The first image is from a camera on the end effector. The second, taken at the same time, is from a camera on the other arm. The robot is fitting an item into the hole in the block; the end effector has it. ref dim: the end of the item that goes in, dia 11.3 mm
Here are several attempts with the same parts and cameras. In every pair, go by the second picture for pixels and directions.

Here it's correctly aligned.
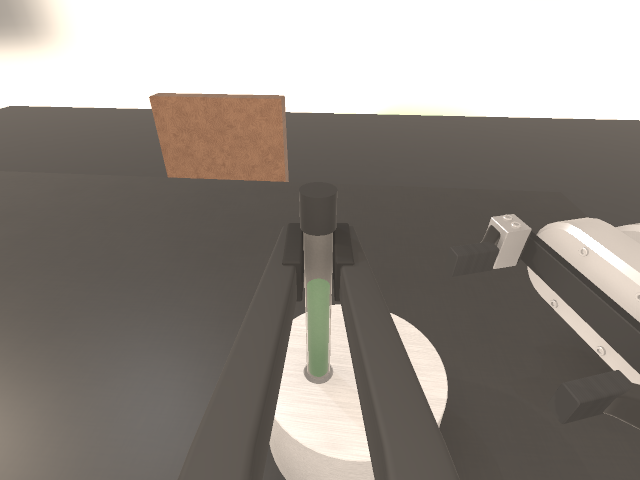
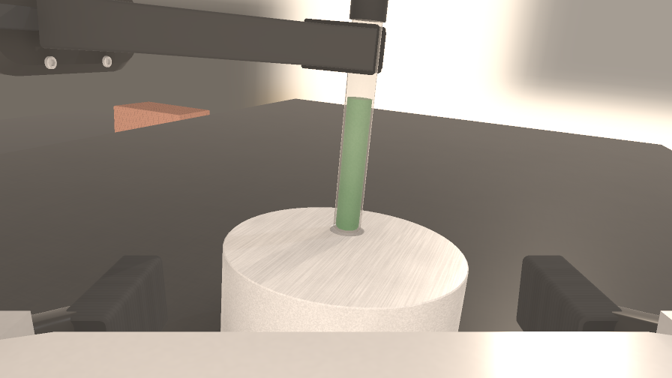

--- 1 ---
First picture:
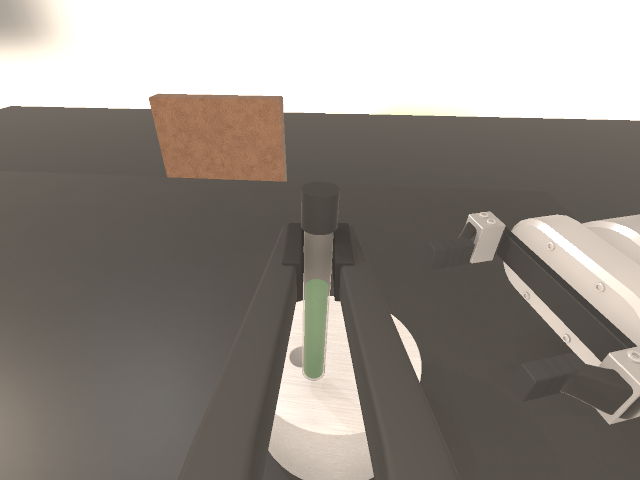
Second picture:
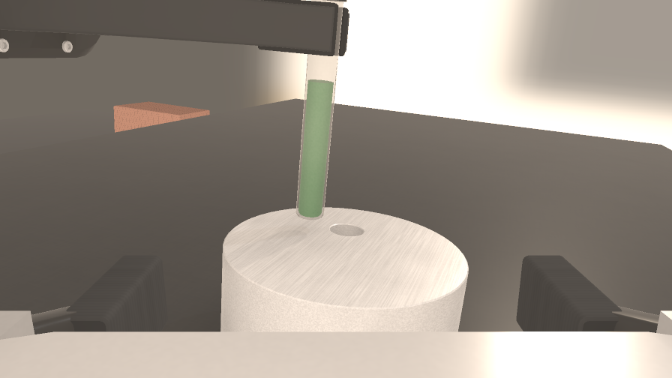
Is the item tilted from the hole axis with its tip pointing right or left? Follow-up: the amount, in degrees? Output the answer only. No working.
0°

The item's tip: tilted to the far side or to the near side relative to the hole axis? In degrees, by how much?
far side, 2°

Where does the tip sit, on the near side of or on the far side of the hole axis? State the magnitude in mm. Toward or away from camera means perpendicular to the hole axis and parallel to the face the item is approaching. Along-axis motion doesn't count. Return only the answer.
near side, 3 mm

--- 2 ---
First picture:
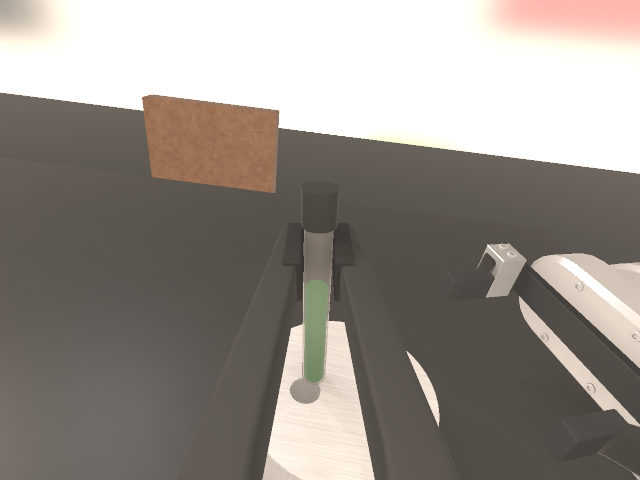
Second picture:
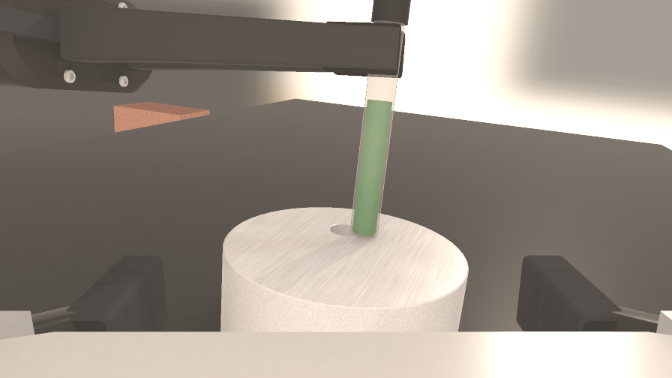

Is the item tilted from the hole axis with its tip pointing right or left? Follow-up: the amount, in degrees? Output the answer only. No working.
left, 1°

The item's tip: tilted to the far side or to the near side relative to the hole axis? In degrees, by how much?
near side, 4°

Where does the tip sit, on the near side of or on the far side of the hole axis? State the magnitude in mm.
near side, 5 mm
